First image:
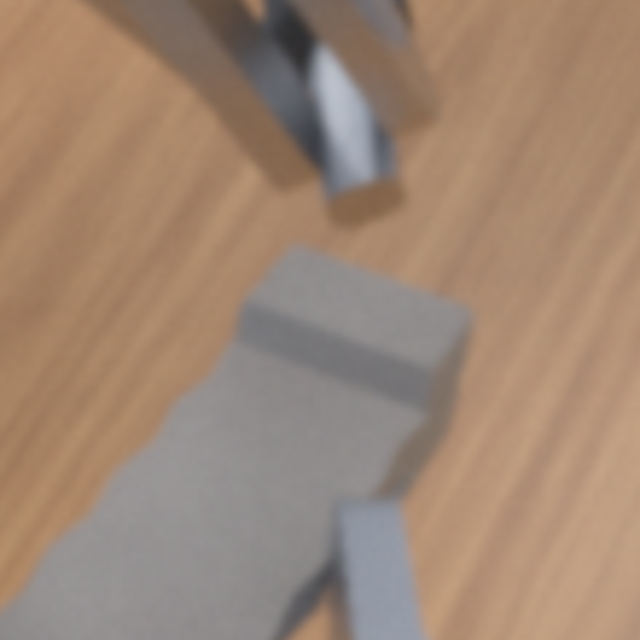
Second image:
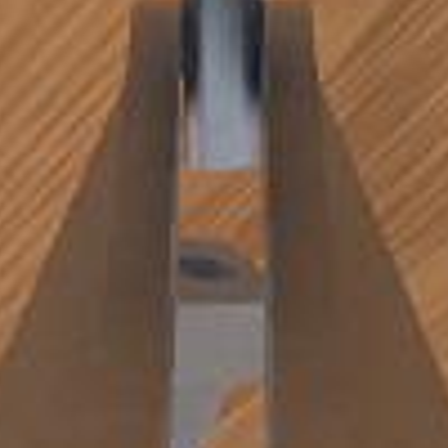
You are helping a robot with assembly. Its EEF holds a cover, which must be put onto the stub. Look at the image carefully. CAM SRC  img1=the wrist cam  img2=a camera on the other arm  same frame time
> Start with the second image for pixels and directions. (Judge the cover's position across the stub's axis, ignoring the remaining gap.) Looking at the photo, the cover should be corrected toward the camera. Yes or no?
Yes
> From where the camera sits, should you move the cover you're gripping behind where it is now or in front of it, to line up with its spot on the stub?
In front
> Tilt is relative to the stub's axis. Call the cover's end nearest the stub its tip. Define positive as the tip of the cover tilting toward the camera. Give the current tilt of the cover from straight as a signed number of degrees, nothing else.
-19
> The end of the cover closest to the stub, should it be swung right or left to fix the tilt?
It should be swung left.
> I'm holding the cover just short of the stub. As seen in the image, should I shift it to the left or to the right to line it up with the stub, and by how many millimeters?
To the right, 1.8 mm
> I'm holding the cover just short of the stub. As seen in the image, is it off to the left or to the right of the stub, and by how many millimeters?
To the left, 1.8 mm
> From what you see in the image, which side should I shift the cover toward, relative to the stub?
The right
